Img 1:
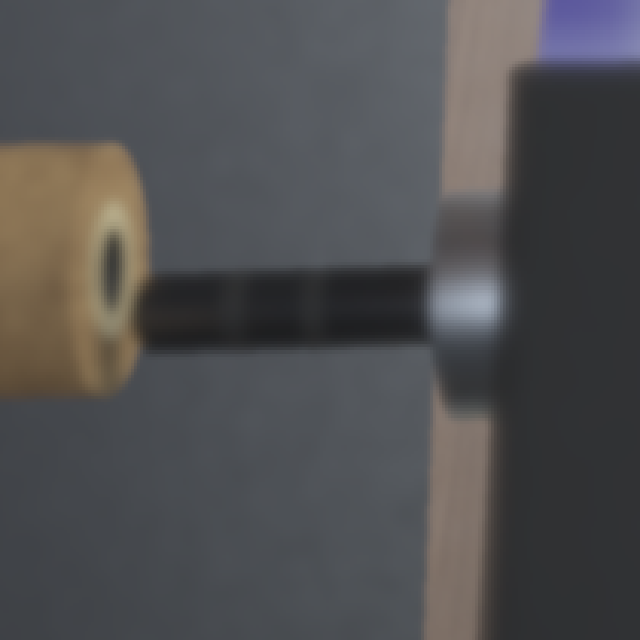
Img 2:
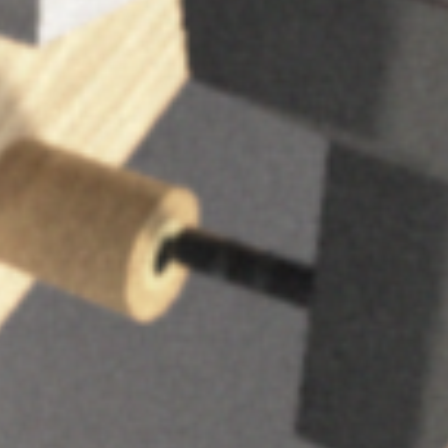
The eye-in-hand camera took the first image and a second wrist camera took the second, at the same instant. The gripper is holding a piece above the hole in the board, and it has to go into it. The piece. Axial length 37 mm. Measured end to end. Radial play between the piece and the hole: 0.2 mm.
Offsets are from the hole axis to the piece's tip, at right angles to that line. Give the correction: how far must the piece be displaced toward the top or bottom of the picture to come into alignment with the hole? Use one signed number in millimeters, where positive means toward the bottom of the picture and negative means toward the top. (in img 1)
-2.0 mm

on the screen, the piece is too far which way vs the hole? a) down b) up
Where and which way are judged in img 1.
a

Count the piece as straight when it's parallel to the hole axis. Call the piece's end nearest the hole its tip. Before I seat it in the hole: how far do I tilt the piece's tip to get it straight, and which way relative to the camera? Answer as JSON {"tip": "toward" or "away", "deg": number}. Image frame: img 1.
{"tip": "toward", "deg": 3.1}

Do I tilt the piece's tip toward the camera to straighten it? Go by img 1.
Yes.

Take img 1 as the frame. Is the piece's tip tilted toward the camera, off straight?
No.
